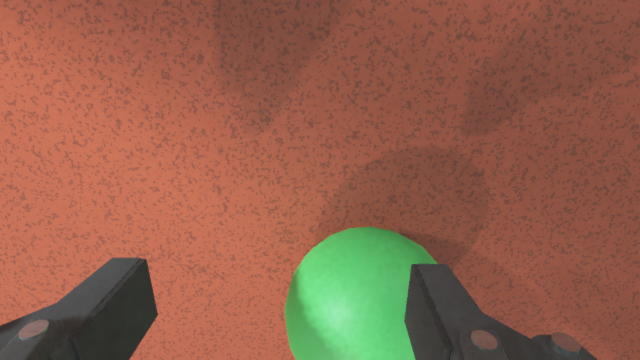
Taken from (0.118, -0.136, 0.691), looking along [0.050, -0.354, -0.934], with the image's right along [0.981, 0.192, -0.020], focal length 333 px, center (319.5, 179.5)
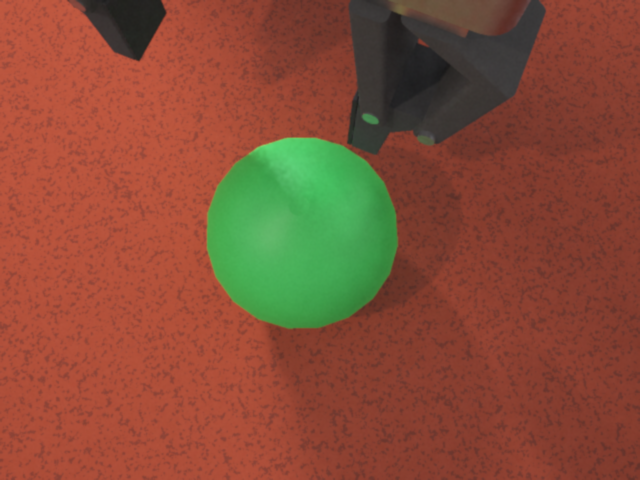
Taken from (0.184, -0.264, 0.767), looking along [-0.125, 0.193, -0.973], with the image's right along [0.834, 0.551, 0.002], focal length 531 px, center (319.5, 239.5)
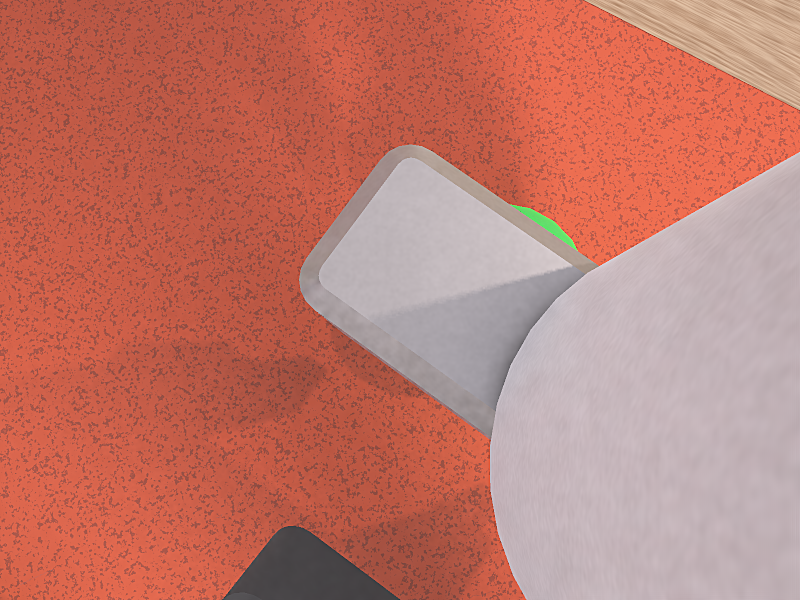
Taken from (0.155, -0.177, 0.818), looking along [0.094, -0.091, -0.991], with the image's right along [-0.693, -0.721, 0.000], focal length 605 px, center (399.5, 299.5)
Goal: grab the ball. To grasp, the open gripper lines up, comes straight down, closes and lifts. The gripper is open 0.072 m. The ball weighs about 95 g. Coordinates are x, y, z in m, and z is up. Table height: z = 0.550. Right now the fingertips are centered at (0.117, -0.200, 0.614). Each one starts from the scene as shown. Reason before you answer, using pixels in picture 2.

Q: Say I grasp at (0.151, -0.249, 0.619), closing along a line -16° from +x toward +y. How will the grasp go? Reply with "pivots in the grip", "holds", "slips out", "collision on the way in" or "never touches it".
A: Open fingertips: (174, 164) and (334, 352)
Their height above the table: 0.069 m
Way in: clear.
Between the pads: nothing. They close 0.004 m short of it.
Answer: never touches it

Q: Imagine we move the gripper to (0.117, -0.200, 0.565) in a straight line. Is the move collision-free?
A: Path of the gripper's tip: (254, 76) to (268, 140)
Height above the table: 0.064 m to 0.015 m
After 0.010 m, a finger hits the ball at (346, 155).
Answer: No
